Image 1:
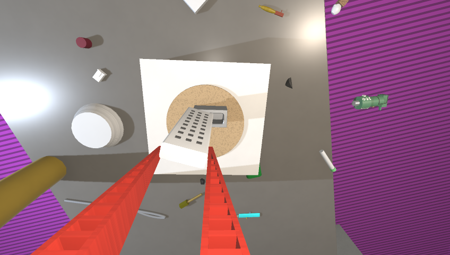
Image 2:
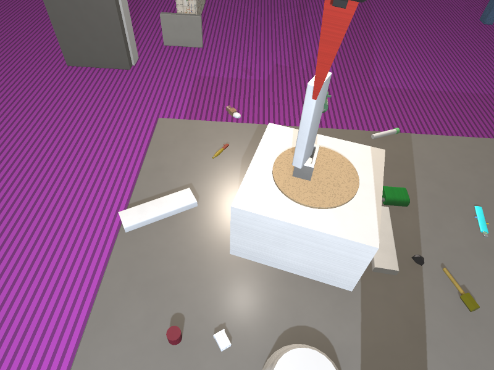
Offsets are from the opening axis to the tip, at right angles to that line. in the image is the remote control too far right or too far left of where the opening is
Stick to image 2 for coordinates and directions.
too far left
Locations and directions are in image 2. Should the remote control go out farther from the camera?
Yes
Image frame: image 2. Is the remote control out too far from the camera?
No
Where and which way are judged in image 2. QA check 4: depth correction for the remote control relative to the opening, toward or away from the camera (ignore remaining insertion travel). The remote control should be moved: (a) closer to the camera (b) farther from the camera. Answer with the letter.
b
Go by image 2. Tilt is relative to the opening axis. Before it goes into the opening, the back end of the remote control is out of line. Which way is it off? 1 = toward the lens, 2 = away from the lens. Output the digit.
1
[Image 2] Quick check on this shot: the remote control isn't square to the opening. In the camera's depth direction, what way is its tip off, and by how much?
Away from the camera, 2°
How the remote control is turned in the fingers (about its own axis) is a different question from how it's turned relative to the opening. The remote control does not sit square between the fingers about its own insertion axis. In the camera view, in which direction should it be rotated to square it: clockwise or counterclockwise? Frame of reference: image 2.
Counterclockwise
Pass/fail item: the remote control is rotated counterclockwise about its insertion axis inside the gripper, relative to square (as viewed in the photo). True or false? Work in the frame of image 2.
False
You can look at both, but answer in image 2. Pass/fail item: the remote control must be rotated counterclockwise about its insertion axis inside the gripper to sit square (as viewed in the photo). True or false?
True
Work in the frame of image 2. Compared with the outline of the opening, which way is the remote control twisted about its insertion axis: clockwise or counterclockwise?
It's twisted clockwise.
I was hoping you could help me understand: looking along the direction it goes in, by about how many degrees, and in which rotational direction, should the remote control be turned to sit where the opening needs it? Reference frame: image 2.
15° counterclockwise
